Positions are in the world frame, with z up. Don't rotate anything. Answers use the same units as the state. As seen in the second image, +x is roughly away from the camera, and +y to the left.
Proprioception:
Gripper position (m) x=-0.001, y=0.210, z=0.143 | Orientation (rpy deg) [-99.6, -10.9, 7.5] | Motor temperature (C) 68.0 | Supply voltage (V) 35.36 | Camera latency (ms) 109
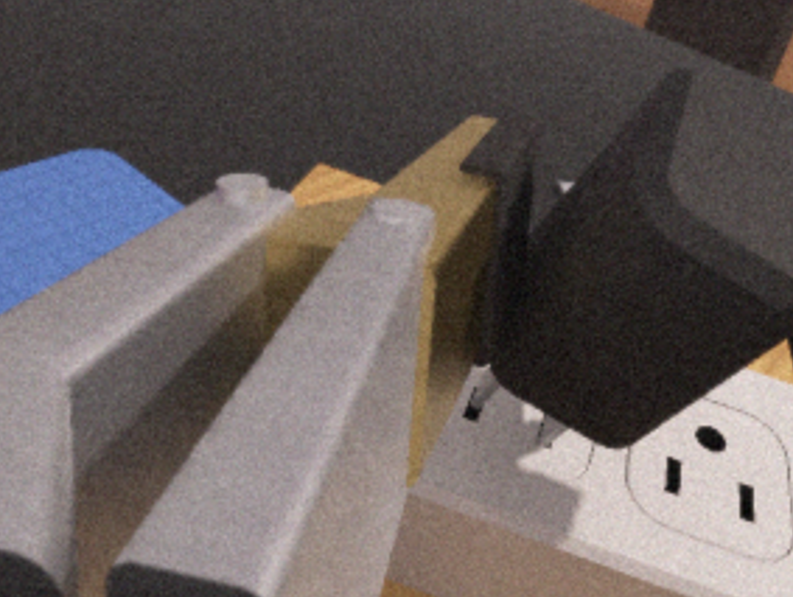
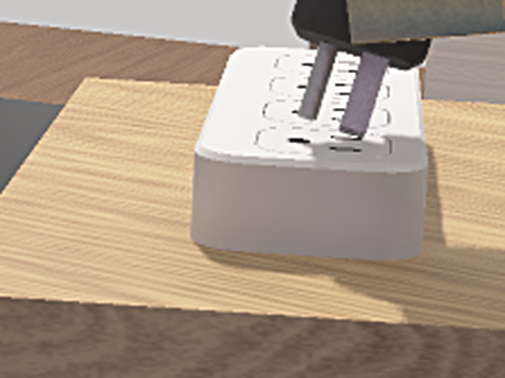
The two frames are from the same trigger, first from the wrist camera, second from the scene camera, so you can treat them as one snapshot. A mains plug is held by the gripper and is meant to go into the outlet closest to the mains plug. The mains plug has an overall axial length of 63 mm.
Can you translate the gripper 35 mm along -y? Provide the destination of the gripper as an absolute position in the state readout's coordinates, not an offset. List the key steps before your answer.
Now at x=-0.001, y=0.210, z=0.143
Move by x=0.000, y=-0.035, z=0.000
x: -0.001 + 0.000 = -0.001
y: 0.210 - 0.035 = 0.175
z: 0.143 + 0.000 = 0.143
So: x=-0.001, y=0.175, z=0.143
